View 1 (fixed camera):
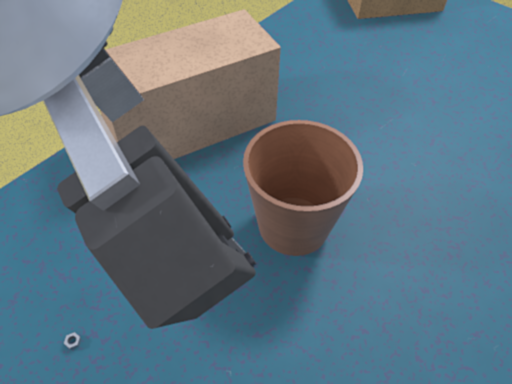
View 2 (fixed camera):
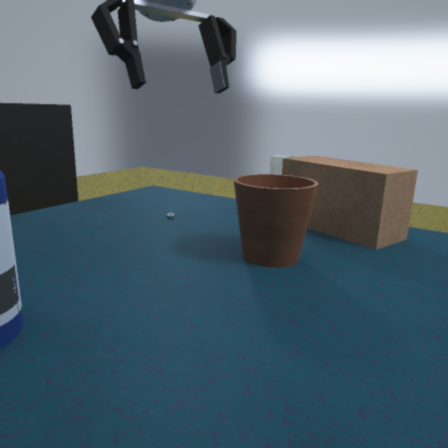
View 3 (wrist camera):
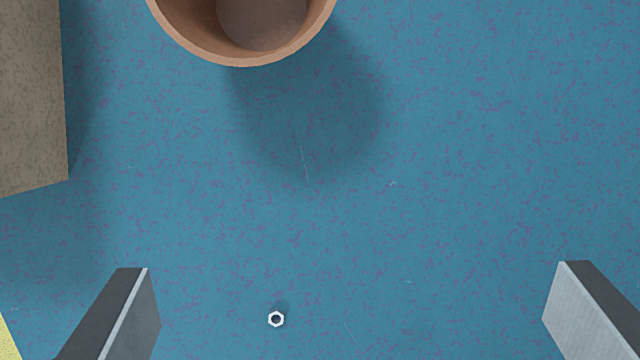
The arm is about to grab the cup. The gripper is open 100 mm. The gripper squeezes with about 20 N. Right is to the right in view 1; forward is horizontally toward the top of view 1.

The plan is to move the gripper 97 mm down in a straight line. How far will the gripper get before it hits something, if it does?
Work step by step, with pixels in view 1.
Path of the gripper's tip: [170, 178] to [191, 278]
Height above the table: 172 mm to 75 mm
Nothing is in the way.
Answer: All the way
